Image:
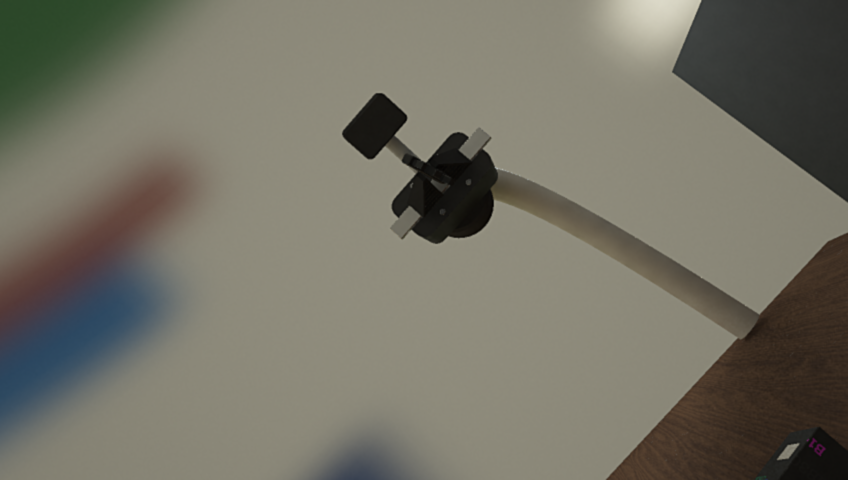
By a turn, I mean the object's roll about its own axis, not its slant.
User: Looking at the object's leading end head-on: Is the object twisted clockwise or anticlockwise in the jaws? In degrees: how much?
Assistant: Anticlockwise, 12°
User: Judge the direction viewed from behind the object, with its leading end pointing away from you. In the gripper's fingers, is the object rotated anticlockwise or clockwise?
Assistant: Clockwise
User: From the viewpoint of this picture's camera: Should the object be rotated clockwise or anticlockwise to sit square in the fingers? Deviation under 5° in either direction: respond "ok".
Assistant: Clockwise
